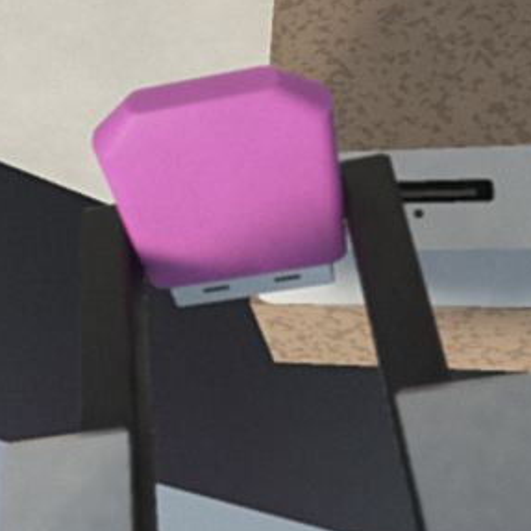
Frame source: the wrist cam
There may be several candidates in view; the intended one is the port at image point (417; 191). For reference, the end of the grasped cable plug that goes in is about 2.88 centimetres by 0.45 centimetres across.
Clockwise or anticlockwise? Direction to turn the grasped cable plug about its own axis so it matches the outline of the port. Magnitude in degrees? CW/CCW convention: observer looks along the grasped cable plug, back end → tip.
clockwise, 11°

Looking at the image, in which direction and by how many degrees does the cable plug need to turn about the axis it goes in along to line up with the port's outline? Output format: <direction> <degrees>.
clockwise 11

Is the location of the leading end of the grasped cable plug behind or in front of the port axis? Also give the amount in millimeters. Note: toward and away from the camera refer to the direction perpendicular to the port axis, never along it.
in front, 26 mm

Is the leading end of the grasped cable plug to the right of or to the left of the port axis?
left

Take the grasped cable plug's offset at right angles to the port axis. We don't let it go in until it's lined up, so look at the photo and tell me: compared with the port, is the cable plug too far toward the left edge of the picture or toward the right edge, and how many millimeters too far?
Toward the left edge, 34 mm

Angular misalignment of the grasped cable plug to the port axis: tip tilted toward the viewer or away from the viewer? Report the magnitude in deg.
toward, 6°

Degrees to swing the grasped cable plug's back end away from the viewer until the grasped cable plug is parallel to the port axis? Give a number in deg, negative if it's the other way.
-6

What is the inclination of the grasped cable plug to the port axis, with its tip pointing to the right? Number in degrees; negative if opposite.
-2

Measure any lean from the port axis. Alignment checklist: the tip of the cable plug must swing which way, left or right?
right

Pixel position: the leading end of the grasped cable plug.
[253, 285]

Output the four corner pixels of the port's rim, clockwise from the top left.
[345, 183], [491, 179], [494, 200], [345, 203]

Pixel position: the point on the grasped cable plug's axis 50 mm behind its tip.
[200, 91]

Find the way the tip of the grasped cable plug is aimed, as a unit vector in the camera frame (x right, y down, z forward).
[0.24, 0.67, 0.71]

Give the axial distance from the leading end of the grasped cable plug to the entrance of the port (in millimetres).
20 mm

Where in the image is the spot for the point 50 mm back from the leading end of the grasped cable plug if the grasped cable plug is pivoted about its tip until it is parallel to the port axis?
[188, 121]

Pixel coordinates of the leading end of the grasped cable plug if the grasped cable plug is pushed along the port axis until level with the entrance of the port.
[271, 328]
